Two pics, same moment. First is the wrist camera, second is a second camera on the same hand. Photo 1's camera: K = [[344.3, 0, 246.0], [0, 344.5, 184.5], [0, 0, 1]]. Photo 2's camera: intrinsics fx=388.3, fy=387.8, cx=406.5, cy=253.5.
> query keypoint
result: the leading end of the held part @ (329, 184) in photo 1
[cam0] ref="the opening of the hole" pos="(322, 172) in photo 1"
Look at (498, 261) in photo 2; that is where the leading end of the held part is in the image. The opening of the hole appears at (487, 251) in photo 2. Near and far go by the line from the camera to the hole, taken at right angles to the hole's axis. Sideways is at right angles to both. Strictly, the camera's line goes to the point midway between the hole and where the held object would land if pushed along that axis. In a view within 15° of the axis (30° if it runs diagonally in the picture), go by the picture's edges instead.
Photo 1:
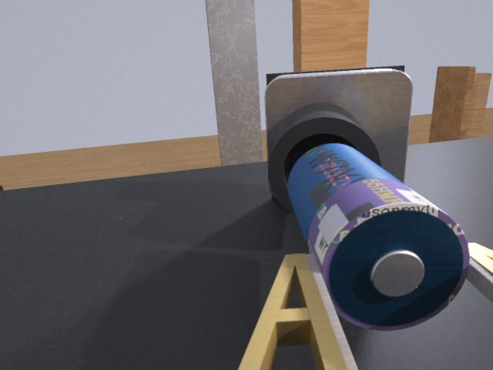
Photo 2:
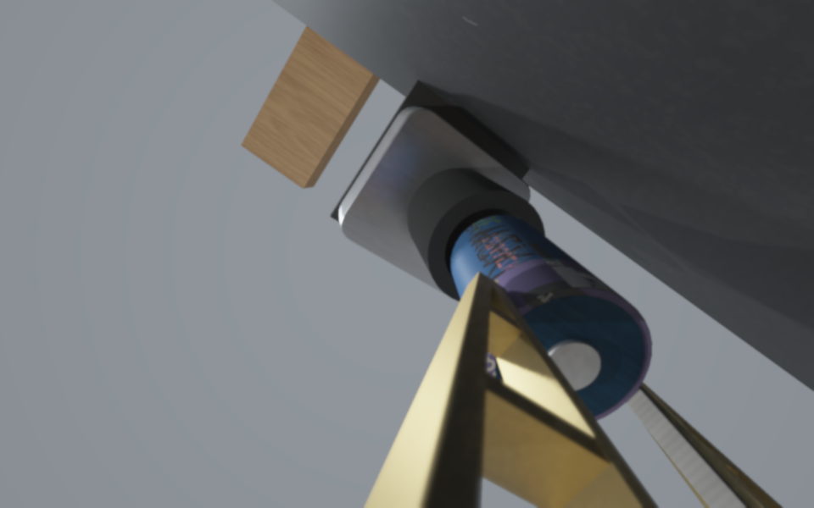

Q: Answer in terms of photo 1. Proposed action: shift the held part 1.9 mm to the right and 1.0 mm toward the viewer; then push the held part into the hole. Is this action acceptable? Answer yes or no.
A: No. That move goes the wrong way. Tilt the held part's back end 10° to the left, pivoting on its tip. Shift the held part 1.9 mm to the left and 1.0 mm toward the viewer. Then push it straight in.
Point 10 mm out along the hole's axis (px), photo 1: (324, 180)
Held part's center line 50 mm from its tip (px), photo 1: (377, 247)
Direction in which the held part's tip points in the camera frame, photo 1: [-0.01, -0.32, 0.95]
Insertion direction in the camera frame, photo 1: [0.16, -0.35, 0.92]
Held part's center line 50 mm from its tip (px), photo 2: (549, 335)
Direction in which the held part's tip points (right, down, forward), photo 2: [-0.01, -0.32, 0.95]
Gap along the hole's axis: 13.3 mm
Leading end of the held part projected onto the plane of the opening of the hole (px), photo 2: (484, 247)
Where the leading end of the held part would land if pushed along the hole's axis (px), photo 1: (327, 173)
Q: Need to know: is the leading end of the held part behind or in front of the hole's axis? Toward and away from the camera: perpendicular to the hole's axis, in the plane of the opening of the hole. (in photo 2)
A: In front
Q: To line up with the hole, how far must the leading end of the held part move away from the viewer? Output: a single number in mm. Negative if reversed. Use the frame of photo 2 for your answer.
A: +2.1
